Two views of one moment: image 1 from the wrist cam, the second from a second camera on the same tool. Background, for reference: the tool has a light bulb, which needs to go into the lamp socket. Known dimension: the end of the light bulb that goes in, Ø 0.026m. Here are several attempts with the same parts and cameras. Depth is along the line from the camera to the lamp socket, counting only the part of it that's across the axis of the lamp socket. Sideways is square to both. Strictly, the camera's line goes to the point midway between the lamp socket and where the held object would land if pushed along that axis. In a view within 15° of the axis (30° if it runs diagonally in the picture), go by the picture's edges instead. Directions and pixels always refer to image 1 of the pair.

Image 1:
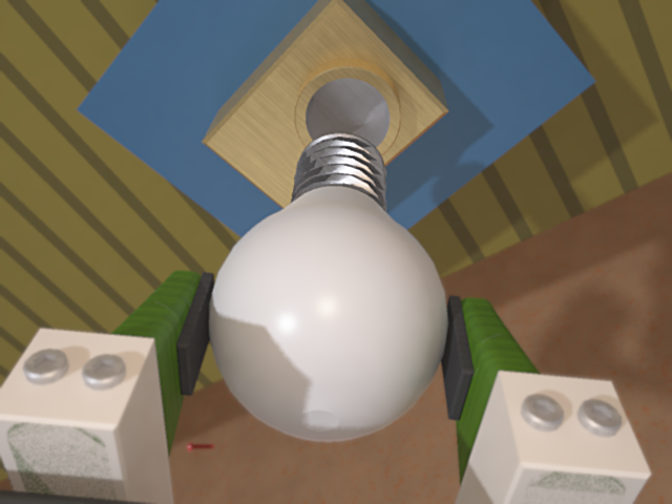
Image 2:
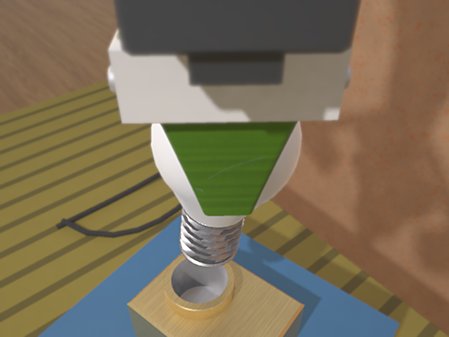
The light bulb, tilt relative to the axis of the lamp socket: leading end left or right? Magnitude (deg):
0°
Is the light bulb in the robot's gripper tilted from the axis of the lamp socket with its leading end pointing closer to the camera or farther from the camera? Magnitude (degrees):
8° closer
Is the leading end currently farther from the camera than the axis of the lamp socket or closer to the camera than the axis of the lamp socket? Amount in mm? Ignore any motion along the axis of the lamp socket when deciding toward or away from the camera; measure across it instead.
4.8 mm farther

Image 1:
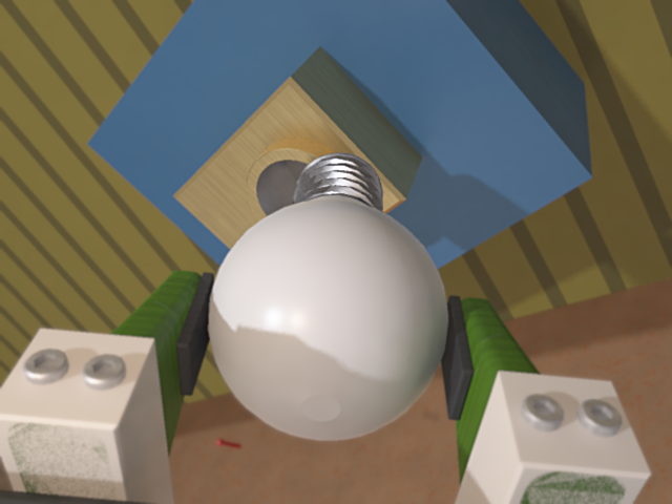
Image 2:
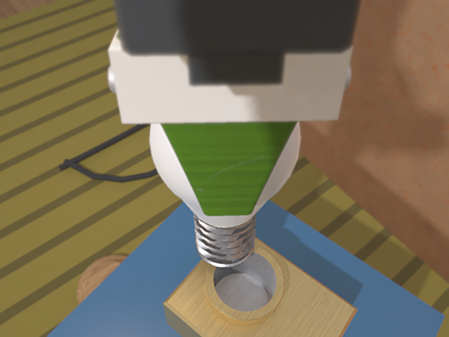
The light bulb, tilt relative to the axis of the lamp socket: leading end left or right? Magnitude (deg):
11° left
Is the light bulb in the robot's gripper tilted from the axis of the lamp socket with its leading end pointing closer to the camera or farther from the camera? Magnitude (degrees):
8° farther
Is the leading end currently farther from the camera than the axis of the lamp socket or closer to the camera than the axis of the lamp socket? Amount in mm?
13.3 mm closer

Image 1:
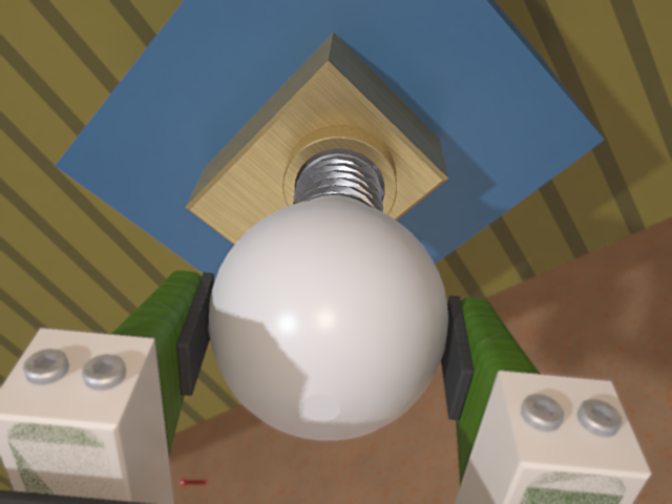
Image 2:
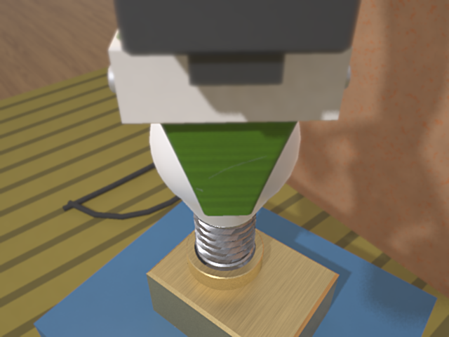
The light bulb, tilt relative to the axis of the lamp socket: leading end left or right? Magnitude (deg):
0°
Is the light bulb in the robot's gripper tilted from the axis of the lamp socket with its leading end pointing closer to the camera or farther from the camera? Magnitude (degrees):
0°
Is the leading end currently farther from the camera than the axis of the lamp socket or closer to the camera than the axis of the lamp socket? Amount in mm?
0.0 mm

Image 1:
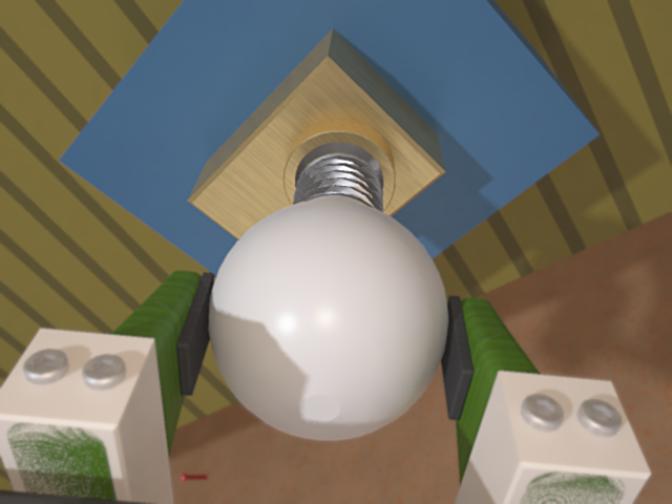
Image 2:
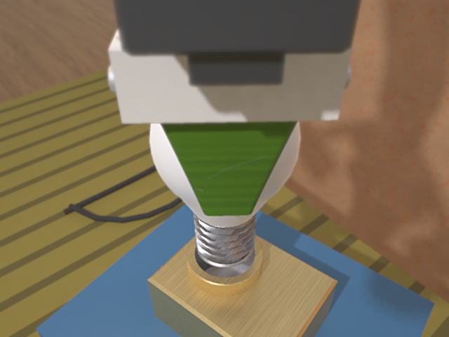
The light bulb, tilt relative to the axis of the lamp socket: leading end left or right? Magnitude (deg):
0°
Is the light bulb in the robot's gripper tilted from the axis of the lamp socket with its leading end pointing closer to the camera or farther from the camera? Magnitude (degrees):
0°
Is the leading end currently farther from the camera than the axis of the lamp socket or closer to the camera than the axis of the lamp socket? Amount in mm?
0.0 mm
